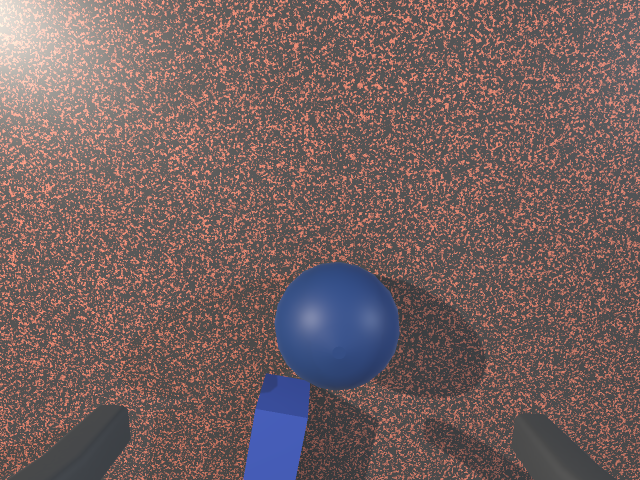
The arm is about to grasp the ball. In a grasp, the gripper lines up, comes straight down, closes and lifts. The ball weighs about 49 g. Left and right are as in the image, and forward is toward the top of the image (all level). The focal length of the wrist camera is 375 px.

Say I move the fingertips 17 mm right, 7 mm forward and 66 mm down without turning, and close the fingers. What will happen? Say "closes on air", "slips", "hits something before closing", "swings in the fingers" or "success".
success
